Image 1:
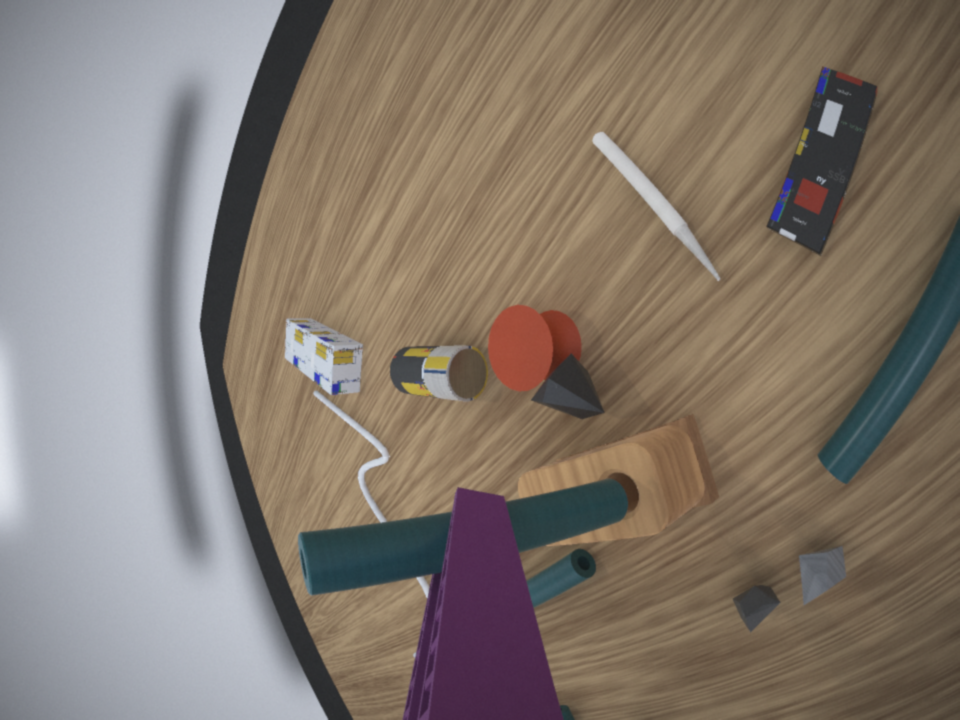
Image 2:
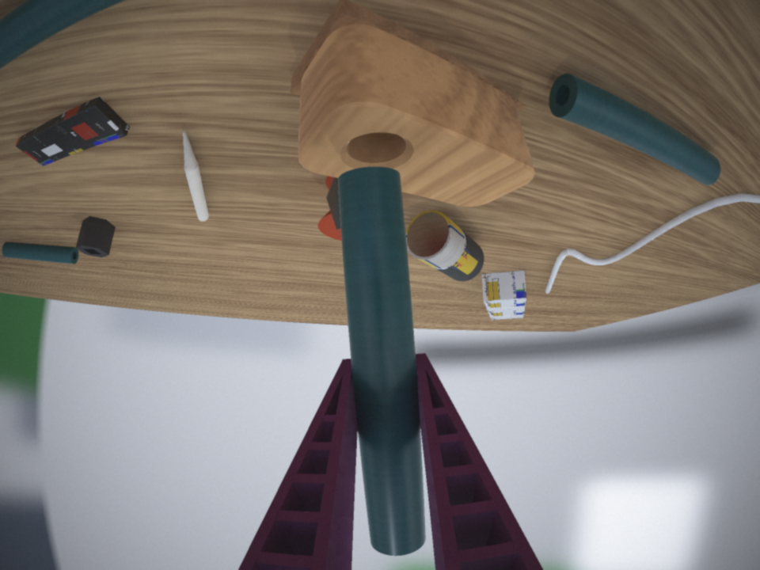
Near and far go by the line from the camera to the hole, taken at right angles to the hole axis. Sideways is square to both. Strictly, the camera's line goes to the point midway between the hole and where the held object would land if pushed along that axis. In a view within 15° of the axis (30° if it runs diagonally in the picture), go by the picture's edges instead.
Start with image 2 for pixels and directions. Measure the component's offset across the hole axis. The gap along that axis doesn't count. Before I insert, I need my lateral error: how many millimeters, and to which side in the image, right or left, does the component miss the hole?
2.9 mm, left
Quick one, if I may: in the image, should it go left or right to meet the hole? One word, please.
right
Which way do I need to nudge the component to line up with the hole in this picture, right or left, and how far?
Right, 2.9 mm
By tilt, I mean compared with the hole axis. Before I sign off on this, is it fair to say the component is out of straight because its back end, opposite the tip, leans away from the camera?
Yes
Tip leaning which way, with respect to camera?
Toward the camera.
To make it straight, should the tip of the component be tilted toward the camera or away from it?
The tip should be tilted 9° away from the camera.
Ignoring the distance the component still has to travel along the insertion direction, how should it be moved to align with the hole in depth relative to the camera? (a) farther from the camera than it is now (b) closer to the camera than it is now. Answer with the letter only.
a
